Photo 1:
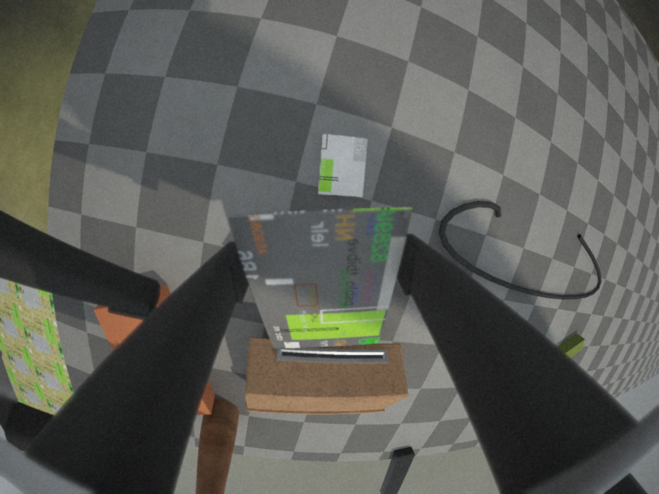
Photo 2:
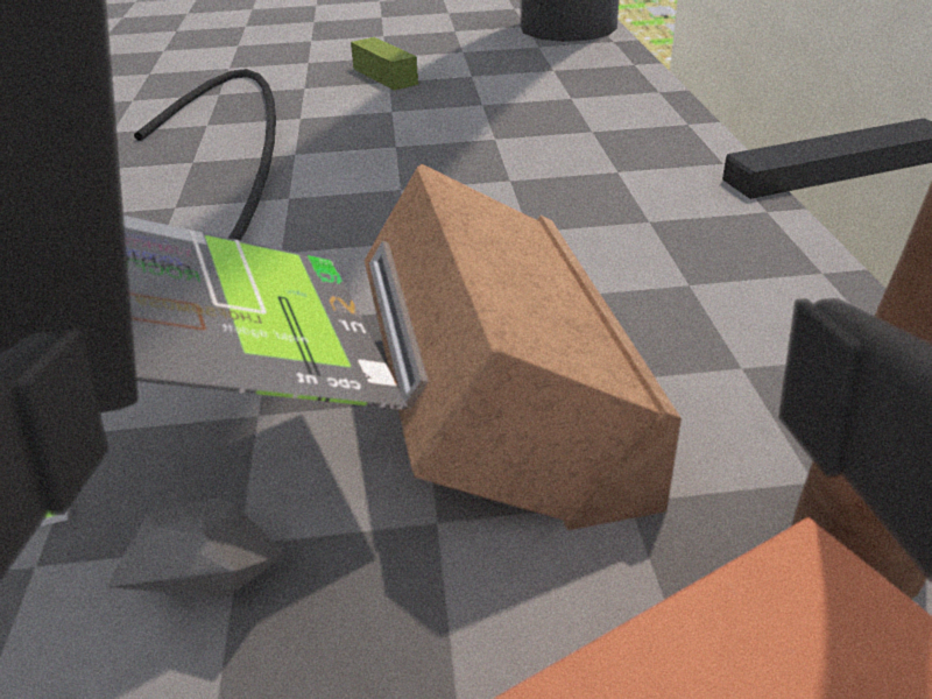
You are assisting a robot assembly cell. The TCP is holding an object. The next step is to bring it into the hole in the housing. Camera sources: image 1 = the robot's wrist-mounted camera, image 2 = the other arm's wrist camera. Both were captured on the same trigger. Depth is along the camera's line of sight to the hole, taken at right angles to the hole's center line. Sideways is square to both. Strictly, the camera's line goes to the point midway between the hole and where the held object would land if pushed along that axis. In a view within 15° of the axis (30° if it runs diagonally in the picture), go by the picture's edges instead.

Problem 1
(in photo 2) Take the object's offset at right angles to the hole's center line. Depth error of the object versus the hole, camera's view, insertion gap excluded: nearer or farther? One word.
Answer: nearer
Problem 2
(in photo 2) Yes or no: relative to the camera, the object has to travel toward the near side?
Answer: No
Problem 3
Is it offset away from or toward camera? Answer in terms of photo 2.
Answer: Toward
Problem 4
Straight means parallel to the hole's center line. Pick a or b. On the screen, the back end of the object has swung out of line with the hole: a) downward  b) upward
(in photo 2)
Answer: a
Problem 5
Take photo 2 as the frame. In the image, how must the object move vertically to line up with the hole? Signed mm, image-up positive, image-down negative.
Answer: +5.1 mm
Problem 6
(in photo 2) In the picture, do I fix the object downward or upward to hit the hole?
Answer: Fix it upward in the picture.
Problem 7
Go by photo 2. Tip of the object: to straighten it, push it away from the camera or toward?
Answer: Toward
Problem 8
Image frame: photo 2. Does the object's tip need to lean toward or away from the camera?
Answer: It needs to lean toward the camera.
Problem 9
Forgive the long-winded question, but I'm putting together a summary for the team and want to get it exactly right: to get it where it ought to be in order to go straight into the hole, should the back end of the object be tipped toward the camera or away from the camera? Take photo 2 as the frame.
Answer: Away
